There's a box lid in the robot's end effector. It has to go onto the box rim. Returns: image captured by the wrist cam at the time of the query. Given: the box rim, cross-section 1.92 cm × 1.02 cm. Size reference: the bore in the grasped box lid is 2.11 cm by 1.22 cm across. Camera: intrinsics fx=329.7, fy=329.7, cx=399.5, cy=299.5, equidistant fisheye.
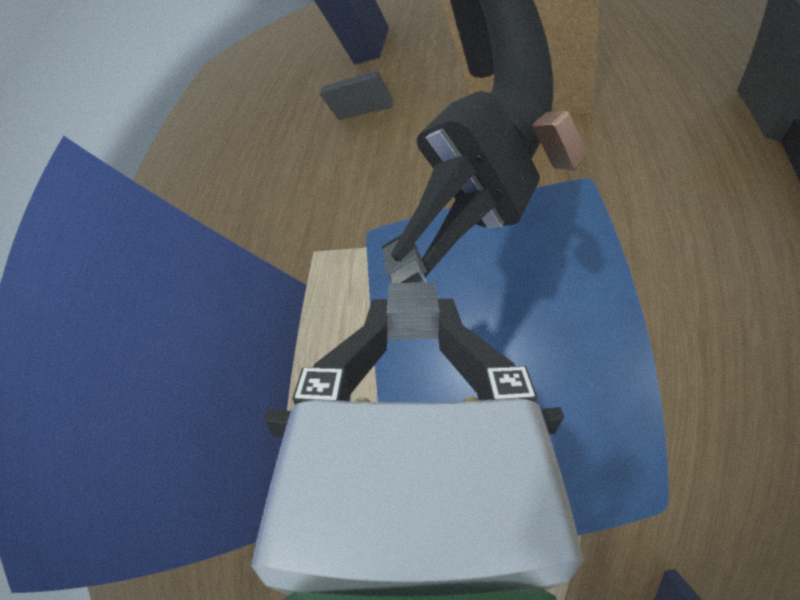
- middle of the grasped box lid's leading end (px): [412, 295]
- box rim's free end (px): [410, 284]
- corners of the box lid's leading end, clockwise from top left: [389, 282], [435, 282], [433, 307], [390, 307]
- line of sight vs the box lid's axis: 33 degrees
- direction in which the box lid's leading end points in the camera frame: [0.01, -0.55, 0.83]
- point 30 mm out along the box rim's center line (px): [417, 308]
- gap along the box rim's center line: 17.8 mm
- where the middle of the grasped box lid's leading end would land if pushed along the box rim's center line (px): [408, 281]
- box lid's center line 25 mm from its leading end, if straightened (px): [418, 318]
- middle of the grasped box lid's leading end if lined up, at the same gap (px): [414, 298]
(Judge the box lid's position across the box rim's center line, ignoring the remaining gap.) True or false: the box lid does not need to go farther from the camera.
False
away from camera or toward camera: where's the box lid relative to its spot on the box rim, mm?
toward camera, 2.2 mm
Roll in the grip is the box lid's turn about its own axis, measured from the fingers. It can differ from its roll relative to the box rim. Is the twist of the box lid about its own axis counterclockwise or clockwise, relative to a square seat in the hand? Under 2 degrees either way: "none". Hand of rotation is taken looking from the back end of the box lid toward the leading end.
none
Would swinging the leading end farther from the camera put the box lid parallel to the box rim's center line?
yes
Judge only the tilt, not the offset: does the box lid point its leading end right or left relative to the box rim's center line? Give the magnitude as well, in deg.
right, 7 degrees
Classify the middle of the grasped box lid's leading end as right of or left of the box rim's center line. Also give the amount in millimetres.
left, 0.7 mm
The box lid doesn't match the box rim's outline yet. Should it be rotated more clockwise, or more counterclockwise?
It should be rotated more counterclockwise.
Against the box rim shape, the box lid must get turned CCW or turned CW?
CCW
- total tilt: 8 degrees
